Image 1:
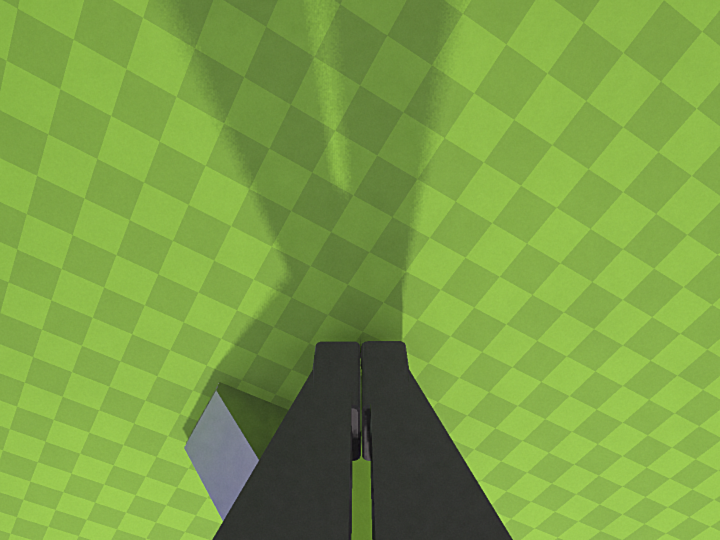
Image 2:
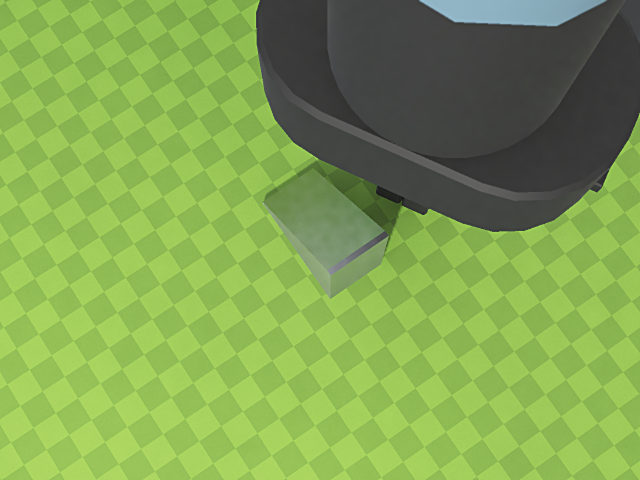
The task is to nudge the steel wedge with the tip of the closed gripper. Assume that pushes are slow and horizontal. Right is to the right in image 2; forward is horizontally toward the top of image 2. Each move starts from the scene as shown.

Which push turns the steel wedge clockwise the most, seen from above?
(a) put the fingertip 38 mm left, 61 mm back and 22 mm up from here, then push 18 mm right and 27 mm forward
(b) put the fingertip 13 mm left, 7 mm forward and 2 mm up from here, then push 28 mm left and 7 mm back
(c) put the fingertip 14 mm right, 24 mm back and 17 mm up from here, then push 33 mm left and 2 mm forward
(c)

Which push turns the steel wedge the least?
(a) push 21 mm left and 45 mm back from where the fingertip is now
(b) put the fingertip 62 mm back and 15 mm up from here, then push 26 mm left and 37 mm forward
(b)

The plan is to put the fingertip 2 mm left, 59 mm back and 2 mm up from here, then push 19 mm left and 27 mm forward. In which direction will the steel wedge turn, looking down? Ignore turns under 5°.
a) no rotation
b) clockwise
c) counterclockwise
a

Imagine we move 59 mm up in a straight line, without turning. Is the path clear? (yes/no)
yes
